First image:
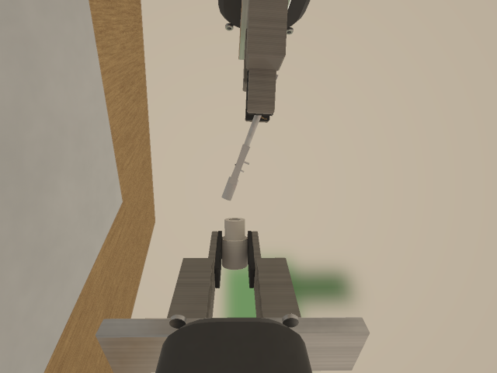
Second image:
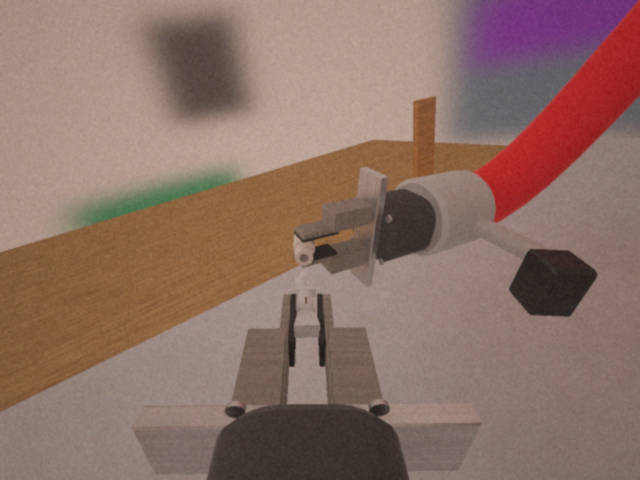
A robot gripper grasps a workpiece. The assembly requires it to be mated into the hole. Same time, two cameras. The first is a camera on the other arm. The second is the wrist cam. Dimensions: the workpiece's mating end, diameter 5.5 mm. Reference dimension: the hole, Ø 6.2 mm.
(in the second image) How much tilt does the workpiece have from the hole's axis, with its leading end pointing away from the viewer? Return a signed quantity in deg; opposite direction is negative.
21

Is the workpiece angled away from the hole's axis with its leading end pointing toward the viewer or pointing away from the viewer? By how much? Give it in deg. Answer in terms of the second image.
away, 21°

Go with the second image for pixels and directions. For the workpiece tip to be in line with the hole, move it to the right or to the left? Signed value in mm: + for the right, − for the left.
-0.3

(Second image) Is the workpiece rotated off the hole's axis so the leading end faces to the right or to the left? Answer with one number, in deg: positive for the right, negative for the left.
-1

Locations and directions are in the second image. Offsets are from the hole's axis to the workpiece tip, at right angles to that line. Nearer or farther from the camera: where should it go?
nearer

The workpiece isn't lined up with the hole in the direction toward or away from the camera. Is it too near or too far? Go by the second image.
Too far

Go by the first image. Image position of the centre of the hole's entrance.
(234,219)

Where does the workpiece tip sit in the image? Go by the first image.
(226,199)

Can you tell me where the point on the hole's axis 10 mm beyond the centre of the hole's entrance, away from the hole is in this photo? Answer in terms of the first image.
(234,201)

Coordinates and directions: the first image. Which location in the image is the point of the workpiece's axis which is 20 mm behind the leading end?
(239,164)

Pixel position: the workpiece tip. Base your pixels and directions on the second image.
(304,275)

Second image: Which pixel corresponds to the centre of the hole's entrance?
(304,258)

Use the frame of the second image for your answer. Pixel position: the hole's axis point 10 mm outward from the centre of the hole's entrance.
(303,267)

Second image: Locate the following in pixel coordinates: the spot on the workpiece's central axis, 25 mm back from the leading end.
(305,289)

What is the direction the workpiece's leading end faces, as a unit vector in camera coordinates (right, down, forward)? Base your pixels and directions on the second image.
[-0.03, -0.17, 0.98]

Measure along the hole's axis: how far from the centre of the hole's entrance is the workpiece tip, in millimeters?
11.1 mm

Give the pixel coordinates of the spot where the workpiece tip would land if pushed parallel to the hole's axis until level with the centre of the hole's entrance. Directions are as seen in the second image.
(304,264)

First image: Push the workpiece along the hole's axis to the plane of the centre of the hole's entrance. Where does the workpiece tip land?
(226,219)
